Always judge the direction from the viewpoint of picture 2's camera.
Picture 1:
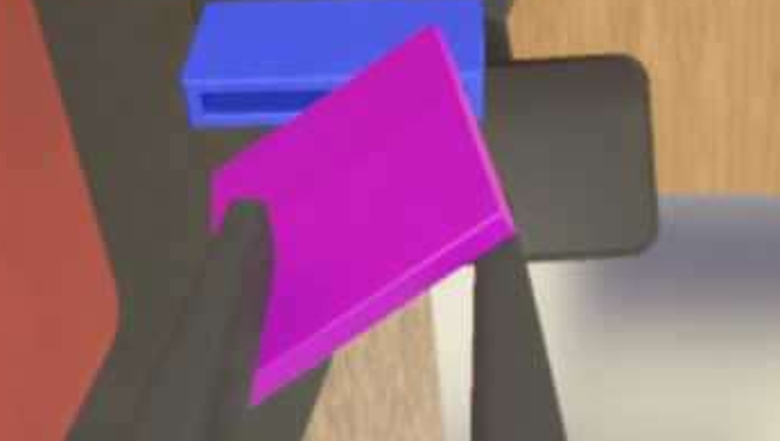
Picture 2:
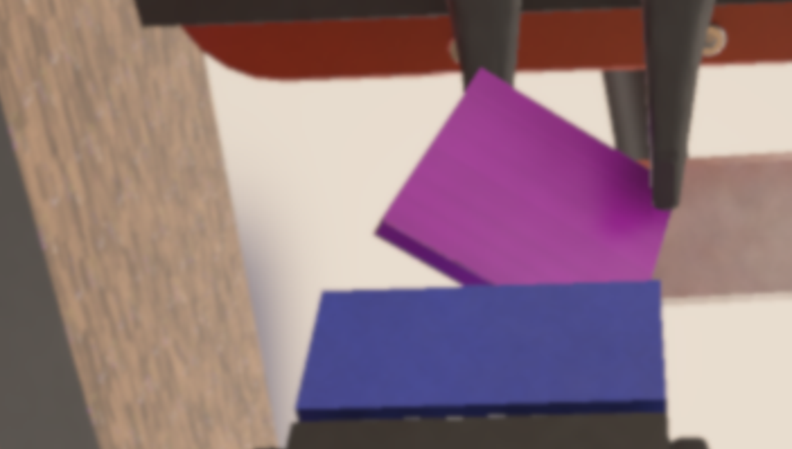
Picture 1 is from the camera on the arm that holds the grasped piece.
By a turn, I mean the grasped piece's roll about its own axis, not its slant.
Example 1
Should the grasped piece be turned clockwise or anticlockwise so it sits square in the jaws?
Anticlockwise
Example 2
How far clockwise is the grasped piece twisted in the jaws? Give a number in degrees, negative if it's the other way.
31
